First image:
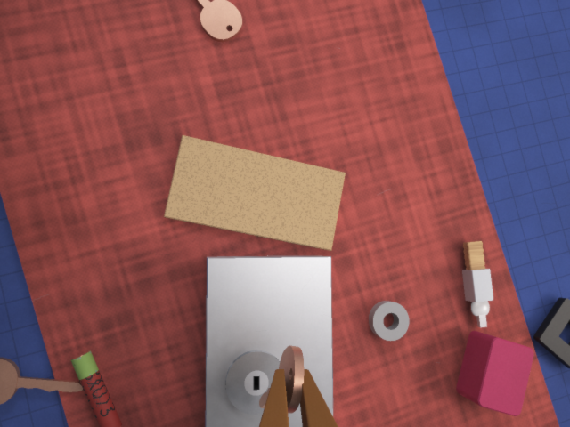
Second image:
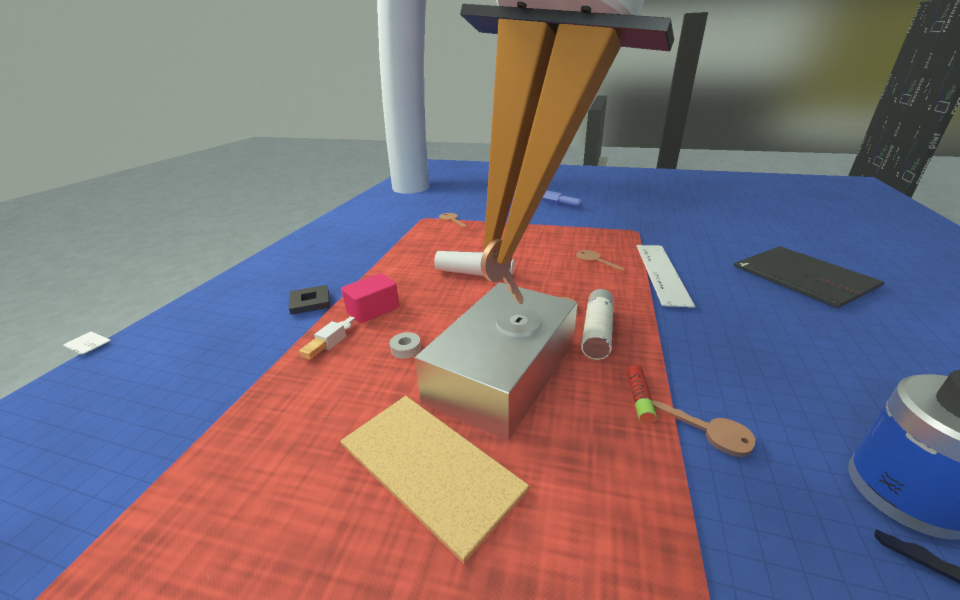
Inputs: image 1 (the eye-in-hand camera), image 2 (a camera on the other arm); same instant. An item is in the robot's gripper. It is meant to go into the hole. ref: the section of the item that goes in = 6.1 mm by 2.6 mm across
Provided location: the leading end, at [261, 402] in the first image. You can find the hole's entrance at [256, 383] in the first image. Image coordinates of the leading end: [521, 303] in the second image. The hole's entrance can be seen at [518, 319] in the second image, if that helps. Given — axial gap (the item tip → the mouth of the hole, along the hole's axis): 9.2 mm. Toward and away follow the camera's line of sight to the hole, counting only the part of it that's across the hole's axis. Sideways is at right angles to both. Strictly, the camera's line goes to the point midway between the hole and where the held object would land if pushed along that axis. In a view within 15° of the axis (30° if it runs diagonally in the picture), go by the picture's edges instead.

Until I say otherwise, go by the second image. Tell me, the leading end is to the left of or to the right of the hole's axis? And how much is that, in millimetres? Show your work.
Leading end at [521, 303], hole at [518, 319]
Gap along the axis ≈ 9.2 mm
Pushed straight in, it lands at [520, 314]
Its miss has a component of 2.1 px to the right
Scale that way ≈ 1.48 px/mm
Offset = 2.1 / 1.48 = 1.4 mm
Answer: 1.4 mm right
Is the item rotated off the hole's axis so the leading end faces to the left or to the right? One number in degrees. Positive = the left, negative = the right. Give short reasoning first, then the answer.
Leading end at [521, 303]
50 mm back along its center line: [493, 255]
If it were straight, that would be at [522, 233]
The difference has a component of 27.8 px to the left
At about 1.67 px/mm, that's 27.8 / 1.67 = 16.6 mm
Its rear end leans asin(16.6 / 50) = 19° that way, so its leading end points to the right
Answer: -19
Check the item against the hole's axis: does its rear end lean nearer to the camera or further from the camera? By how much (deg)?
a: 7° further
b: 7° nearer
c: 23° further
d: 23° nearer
d
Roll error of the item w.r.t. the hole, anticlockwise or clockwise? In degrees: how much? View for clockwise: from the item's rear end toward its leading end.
9° clockwise
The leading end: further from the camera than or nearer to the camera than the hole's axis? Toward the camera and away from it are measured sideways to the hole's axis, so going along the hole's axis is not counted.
Further
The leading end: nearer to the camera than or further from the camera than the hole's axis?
Further
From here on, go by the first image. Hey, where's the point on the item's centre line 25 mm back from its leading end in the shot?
[276, 390]
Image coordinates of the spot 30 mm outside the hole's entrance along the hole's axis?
[264, 403]
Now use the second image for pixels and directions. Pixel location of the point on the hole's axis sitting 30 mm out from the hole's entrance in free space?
[519, 280]
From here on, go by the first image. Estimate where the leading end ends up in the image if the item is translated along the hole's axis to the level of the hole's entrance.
[259, 396]
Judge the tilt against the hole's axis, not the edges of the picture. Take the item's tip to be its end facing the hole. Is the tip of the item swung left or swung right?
It's swung left.
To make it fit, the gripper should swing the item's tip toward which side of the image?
Right
